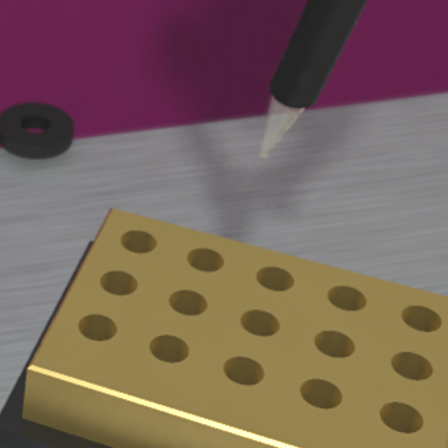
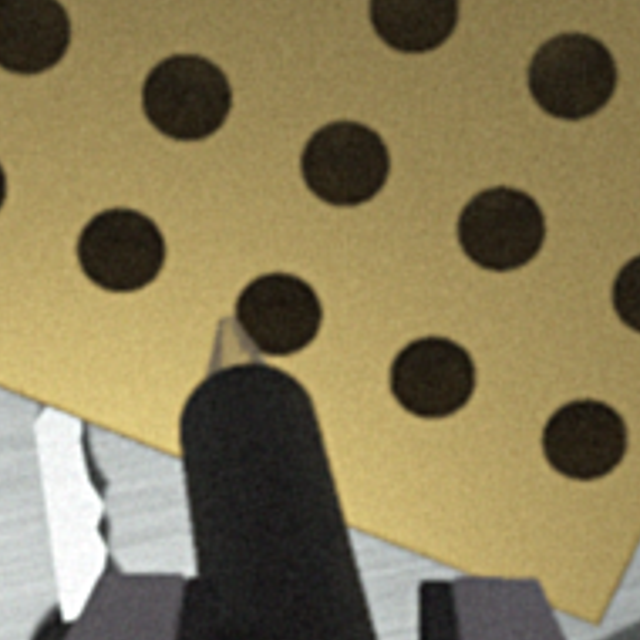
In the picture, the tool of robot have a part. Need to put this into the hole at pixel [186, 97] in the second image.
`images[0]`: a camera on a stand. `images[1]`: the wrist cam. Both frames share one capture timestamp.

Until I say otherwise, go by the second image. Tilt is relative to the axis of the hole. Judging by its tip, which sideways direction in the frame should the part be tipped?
Right
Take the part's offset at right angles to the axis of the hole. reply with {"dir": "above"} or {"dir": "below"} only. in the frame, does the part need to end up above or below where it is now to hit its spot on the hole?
{"dir": "above"}
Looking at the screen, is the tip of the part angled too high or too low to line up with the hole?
Too high
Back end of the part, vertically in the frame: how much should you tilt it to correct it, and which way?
6°, up
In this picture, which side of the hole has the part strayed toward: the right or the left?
It has strayed toward the right.
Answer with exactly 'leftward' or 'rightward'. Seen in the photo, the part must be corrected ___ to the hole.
leftward
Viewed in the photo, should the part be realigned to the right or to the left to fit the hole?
Left
